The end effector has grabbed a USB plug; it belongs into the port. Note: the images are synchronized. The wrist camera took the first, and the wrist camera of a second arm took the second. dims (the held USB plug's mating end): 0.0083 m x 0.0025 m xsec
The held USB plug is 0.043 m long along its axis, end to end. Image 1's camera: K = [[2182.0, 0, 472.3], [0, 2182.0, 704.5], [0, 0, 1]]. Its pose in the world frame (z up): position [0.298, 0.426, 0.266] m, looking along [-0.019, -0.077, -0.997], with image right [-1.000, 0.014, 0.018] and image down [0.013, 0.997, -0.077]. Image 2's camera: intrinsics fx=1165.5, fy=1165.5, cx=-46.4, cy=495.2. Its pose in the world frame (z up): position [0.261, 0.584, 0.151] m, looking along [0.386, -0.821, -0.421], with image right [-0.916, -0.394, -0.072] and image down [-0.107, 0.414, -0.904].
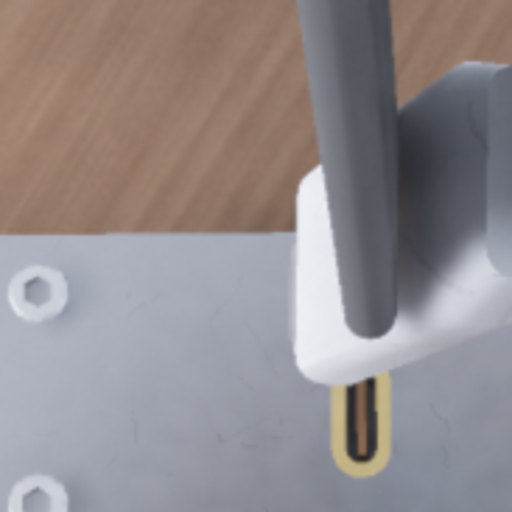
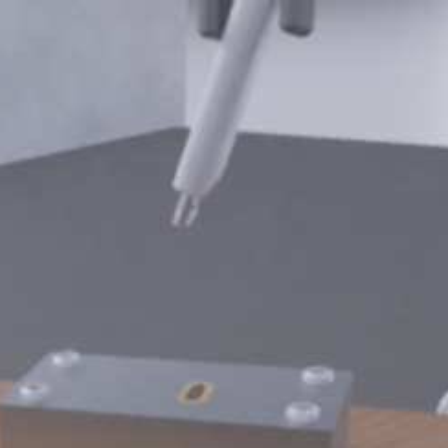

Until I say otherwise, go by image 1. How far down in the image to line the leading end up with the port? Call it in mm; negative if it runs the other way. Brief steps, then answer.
Leading end at (305, 293), port at (361, 415)
Gap along the axis ≈ 30.4 mm
Pushed straight in, it lands at (325, 385)
Its miss has a component of 30.1 px up in the image
Scale that way ≈ 11.21 px/mm
Offset = 30.1 / 11.21 = 2.7 mm
=> +2.7
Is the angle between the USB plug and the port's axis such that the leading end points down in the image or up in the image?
up
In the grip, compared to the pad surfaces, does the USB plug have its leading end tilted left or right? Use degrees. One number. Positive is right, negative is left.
-21
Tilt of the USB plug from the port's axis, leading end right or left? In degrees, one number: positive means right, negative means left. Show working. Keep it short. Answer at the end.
Leading end at (305, 293)
30 mm back along its center line: (442, 217)
If it were straight, that would be at (276, 162)
The difference has a component of 165.0 px right
At about 16.44 px/mm, that's 165.0 / 16.44 = 10.0 mm
Its back end leans asin(10.0 / 30) = 19° that way, so its leading end points left
=> -19
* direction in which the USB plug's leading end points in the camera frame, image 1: [-0.35, -0.02, 0.94]
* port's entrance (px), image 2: (195, 392)
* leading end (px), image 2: (184, 219)
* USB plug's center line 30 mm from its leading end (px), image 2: (244, 45)
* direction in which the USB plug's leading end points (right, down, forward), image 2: [-0.20, 0.77, 0.60]
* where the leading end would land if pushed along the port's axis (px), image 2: (182, 385)
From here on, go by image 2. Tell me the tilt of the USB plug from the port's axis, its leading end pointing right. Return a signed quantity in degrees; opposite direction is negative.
-18
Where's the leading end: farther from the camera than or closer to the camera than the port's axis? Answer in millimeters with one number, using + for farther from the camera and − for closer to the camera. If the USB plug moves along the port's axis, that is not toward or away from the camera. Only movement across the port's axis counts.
+3.4
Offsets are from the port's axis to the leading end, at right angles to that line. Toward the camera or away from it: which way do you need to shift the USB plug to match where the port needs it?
Toward
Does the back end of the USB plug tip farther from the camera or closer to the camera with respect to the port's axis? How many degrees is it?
closer, 10°
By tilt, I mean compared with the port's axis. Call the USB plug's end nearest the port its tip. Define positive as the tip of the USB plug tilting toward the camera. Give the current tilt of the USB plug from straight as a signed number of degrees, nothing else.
-10
